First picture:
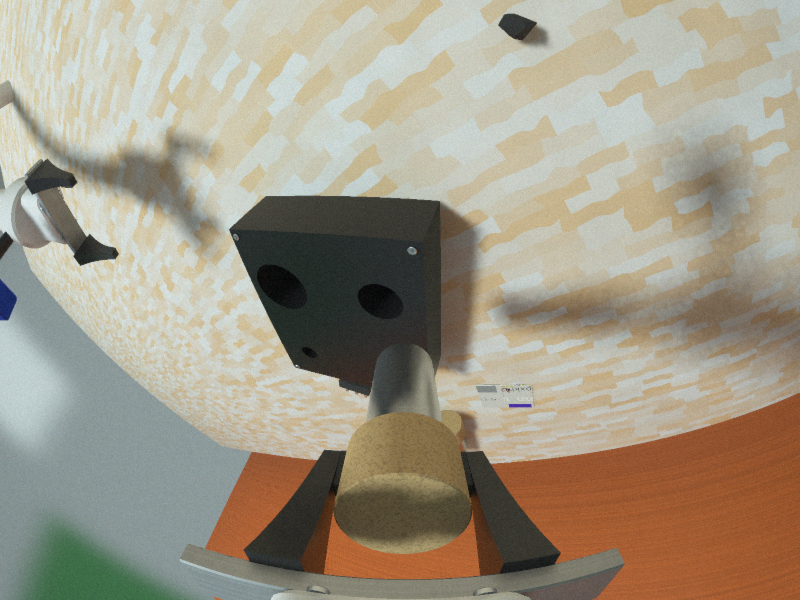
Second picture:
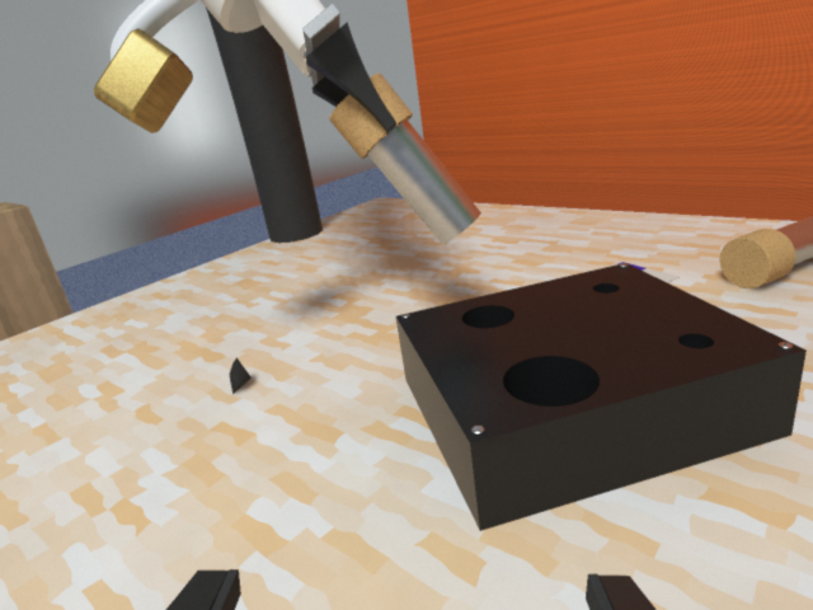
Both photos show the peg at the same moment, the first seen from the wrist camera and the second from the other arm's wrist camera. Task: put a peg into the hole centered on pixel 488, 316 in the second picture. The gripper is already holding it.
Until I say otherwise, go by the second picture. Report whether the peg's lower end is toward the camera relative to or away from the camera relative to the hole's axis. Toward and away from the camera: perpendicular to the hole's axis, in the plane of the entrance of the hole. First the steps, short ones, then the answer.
The second picture: tip at [461, 228], hole at [488, 316]
The first picture: tip at [404, 369], hole at [380, 302]
Let g be the gap along the axis, d the offset away from the second picture's camera, and s the offset to the right in the second picture
s ≈ -10.5 mm
In the second picture it looks 52.6 mm out along the axis: 0.9 g + 0.43 d + 0.01 s = 52.6
In the first picture it looks 25.5 mm across the axis (right is positive): 0.99 d + 0.11 s = 25.5
Solving: g = 45.7 mm, d = 26.9 mm
Answer: Away
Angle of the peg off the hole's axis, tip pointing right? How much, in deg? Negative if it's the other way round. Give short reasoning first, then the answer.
Tip at [461, 228]
50 mm back along its center line: [406, 161]
If it were straight, that would be at [452, 141]
The difference has a component of 48.2 px left
At about 1.78 px/mm, that's 48.2 / 1.78 = 27.1 mm
Its back end leans asin(27.1 / 50) = 33° that way, so its tip points right
Answer: 33
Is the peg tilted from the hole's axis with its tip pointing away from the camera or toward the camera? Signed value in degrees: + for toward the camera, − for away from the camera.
7
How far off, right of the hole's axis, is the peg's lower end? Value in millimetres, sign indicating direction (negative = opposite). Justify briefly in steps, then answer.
Tip at [461, 228], hole at [488, 316]
Gap along the axis ≈ 45.6 mm
Pushed straight in, it lands at [468, 299]
Its miss has a component of 17.8 px left
Scale that way ≈ 1.69 px/mm
Offset = 17.8 / 1.69 = 10.5 mm
Answer: -10.5
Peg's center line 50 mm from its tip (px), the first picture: [403, 427]
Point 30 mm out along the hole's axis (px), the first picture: [363, 338]
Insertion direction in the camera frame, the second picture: [0.14, 0.91, 0.40]
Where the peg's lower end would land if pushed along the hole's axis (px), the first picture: [425, 307]
